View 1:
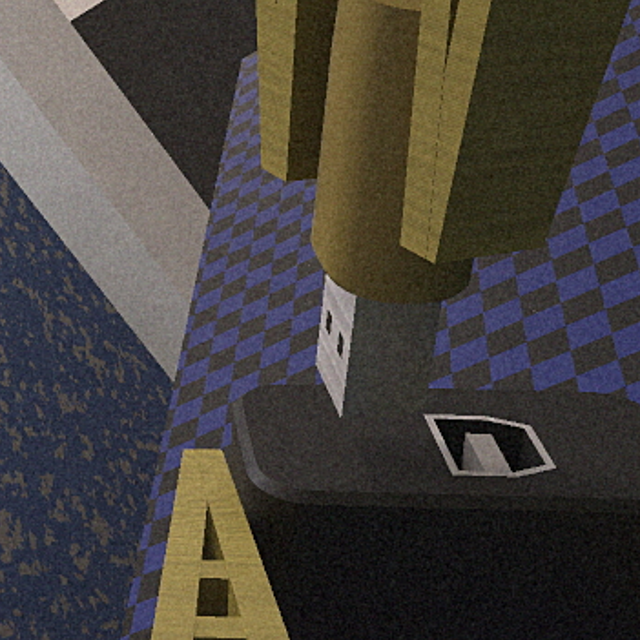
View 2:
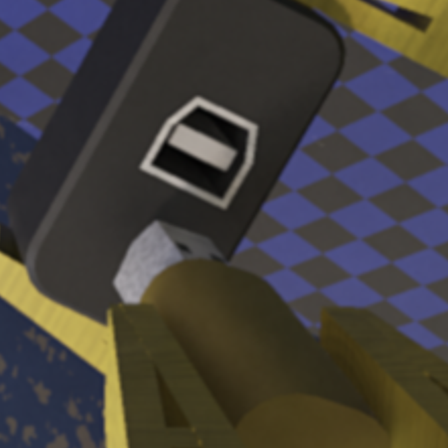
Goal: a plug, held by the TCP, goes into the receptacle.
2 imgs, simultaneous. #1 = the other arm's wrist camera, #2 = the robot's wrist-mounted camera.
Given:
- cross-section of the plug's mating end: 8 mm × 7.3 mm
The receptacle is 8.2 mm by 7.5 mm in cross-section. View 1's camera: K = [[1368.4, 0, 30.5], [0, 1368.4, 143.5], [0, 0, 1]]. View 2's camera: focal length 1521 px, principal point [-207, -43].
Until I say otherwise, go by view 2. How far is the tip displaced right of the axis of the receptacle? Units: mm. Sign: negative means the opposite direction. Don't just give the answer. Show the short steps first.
Tip at [166, 261], receptacle at [204, 150]
Gap along the axis ≈ 4.9 mm
Pushed straight in, it lands at [154, 241]
Its miss has a component of 45.0 px left
Scale that way ≈ 10.22 px/mm
Offset = 45.0 / 10.22 = 4.4 mm
Final answer: -4.4
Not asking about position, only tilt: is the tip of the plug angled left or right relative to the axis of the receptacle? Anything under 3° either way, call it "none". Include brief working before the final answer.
Tip at [166, 261]
30 mm back along its center line: [281, 430]
If it were straight, that would be at [254, 419]
The difference has a component of 27.8 px right
At about 13.14 px/mm, that's 27.8 / 13.14 = 2.1 mm
Its tail end leans asin(2.1 / 30) = 4° that way, so its tip points left
Final answer: Left
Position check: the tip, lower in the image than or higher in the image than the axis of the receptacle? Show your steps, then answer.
Tip at [166, 261], receptacle at [204, 150]
Gap along the axis ≈ 4.9 mm
Pushed straight in, it lands at [154, 241]
Its miss has a component of 92.1 px down in the image
Scale that way ≈ 9.66 px/mm
Offset = 92.1 / 9.66 = 9.5 mm
Final answer: Lower
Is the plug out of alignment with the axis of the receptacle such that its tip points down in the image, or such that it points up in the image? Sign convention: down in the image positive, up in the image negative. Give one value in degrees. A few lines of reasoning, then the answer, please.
Tip at [166, 261]
30 mm back along its center line: [281, 430]
If it were straight, that would be at [254, 419]
The difference has a component of 11.7 px down in the image
At about 12.01 px/mm, that's 11.7 / 12.01 = 1.0 mm
Its tail end leans asin(1.0 / 30) = 2° that way, so its tip points up in the image
Final answer: -2
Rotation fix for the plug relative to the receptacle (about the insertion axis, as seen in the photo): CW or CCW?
CW
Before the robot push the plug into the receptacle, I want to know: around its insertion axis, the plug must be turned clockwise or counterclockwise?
Clockwise
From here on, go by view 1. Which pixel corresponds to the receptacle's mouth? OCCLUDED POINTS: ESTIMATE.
[490, 445]
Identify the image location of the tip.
[371, 391]
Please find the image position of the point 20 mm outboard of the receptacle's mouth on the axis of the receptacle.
[521, 225]
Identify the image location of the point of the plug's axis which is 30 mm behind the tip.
[416, 49]
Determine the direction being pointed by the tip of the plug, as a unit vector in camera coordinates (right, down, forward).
[-0.01, 0.92, 0.40]
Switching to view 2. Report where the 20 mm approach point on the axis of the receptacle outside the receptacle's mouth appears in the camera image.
[263, 227]
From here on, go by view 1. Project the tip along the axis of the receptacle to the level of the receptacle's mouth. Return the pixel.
[365, 443]
